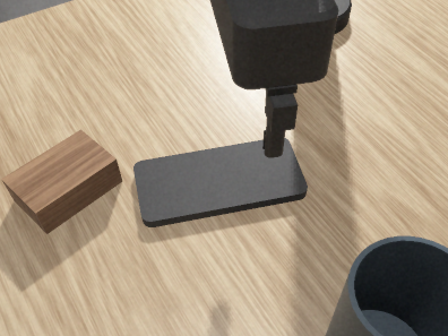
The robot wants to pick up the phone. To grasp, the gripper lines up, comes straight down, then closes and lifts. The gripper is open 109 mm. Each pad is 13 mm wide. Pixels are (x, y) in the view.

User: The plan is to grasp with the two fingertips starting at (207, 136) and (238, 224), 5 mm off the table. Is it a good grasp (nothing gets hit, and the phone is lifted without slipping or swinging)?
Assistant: Yes.
